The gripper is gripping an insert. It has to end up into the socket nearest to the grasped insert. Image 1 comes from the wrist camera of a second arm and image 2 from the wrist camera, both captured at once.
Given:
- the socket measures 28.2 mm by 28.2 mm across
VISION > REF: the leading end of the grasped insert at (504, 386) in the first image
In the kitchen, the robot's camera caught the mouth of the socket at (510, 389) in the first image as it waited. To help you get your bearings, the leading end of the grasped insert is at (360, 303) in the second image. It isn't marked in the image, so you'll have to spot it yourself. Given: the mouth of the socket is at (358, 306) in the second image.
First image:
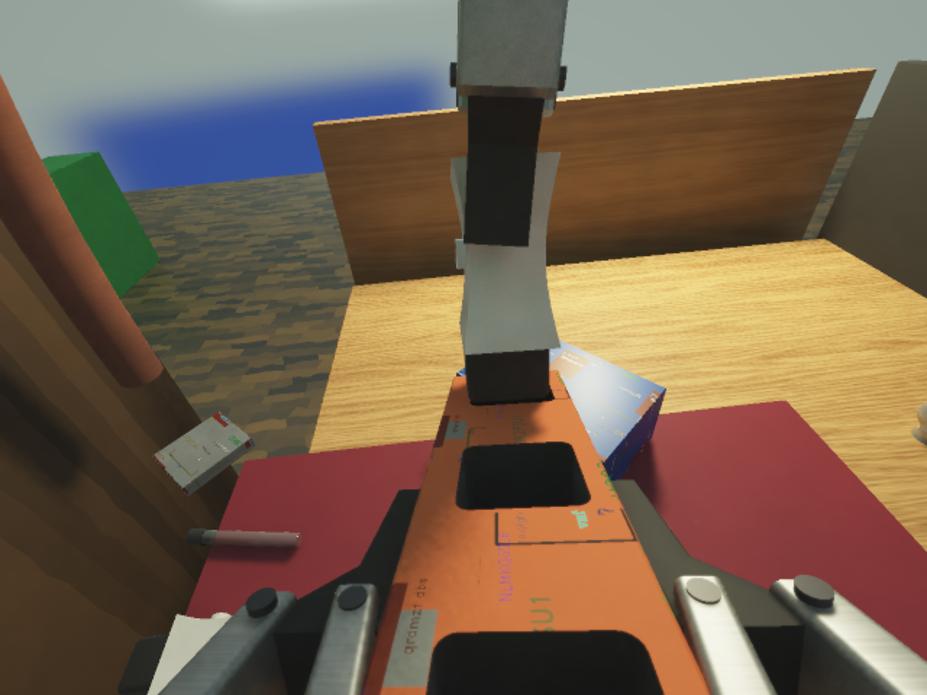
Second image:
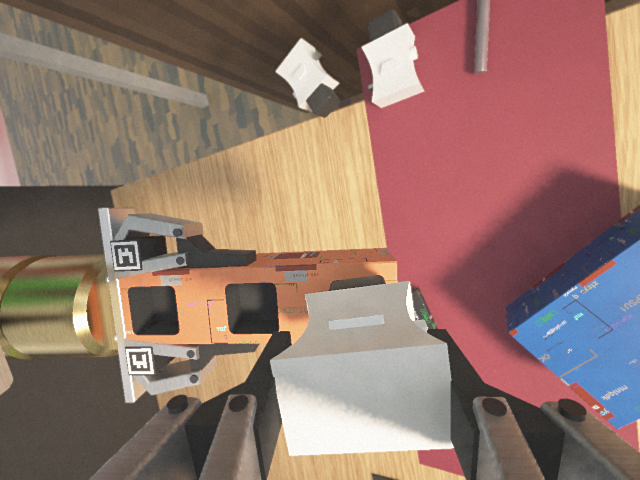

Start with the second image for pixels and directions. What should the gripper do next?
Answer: Turn the insert 6 degrees clockwise, as seen from its rear end. Shift the insert 1.1 mm to the left and 2.0 mm away from the viewer. Then push it straight in.
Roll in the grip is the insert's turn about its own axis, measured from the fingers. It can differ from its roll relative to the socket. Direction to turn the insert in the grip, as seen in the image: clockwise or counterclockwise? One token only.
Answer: clockwise
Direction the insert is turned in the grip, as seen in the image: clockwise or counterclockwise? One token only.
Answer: counterclockwise
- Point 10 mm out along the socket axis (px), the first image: (508, 362)
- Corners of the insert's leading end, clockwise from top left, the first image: (467, 377), (533, 372), (549, 397), (470, 403)
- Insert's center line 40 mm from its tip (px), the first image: (500, 275)
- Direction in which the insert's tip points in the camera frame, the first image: [0.06, 0.96, 0.26]
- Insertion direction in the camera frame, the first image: [0.09, 0.97, 0.24]
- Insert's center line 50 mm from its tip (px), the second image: (361, 355)
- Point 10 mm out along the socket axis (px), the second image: (358, 313)
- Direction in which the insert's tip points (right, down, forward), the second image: [0.12, -0.15, 0.98]
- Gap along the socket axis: 0.9 mm
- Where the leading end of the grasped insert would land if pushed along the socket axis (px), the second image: (360, 302)
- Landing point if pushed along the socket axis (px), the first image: (505, 388)
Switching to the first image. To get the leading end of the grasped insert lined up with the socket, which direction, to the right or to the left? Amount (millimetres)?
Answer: Right, 2.0 mm
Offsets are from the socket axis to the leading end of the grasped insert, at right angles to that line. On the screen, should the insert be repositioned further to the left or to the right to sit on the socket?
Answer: It should be repositioned further to the right.
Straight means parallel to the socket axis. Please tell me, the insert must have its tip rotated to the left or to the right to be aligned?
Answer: To the right.
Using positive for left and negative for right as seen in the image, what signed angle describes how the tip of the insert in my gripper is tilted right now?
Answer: 2°
